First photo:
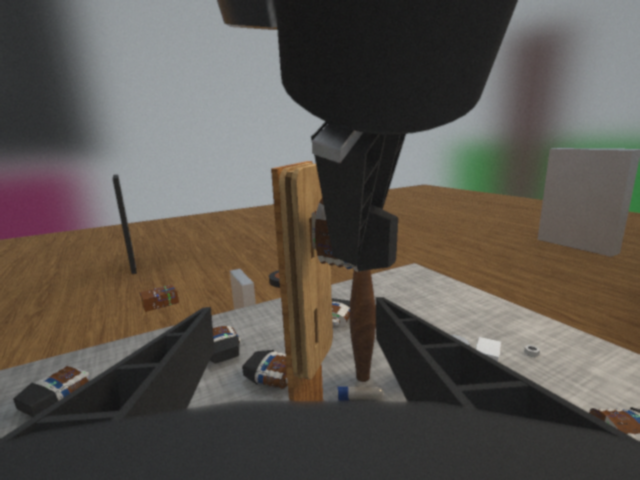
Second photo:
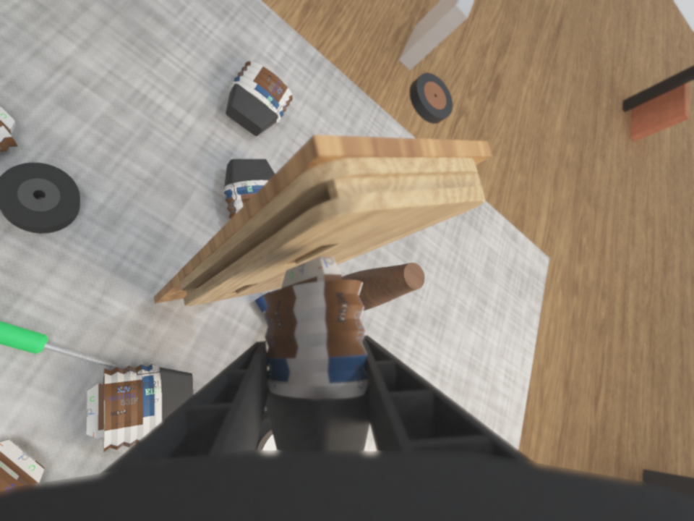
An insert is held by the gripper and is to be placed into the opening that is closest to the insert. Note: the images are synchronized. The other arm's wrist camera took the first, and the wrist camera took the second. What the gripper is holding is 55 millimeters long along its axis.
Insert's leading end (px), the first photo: (313, 229)
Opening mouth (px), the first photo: (312, 238)
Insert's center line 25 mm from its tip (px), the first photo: (347, 234)
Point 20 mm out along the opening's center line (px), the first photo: (339, 240)
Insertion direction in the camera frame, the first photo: [-0.93, -0.06, 0.35]
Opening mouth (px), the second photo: (307, 256)
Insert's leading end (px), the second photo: (308, 264)
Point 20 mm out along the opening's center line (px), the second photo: (321, 316)
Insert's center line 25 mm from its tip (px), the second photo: (311, 348)
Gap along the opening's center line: 4 mm
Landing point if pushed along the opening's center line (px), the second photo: (305, 252)
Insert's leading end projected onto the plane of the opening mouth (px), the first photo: (308, 229)
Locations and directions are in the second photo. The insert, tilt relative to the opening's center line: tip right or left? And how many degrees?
Right, 11°
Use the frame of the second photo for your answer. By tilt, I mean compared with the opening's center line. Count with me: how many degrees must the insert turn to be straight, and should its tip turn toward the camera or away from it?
4 degrees, toward the camera.
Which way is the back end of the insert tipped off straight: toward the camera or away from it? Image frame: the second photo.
The back end is tipped toward the camera.
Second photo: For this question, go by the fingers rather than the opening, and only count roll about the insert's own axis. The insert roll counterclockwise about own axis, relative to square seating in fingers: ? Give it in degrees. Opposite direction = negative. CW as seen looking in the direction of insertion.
-28
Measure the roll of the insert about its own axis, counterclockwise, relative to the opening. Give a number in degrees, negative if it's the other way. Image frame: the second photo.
1
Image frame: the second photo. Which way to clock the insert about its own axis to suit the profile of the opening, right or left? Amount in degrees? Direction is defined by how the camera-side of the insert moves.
Right, 1°
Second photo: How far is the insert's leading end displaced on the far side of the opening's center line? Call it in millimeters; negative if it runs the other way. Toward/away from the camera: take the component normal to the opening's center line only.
-10
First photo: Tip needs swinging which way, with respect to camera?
Toward the camera.
